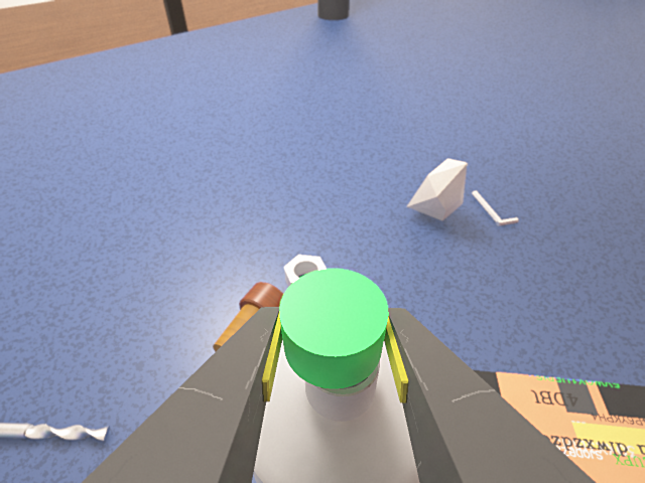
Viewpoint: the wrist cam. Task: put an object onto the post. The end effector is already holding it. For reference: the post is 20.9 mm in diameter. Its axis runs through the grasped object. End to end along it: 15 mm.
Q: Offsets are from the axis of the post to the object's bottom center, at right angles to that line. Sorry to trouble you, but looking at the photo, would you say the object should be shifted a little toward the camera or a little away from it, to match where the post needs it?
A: away
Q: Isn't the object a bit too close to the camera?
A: Yes
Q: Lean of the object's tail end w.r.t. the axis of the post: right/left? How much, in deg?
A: Left, 0.2 degrees
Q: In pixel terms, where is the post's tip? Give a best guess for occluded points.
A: [341, 359]
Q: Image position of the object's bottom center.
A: [332, 343]
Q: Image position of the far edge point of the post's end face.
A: [342, 328]
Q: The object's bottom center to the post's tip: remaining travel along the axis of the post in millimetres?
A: 9.0 mm
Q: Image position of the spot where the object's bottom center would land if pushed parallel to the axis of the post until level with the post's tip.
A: [332, 361]
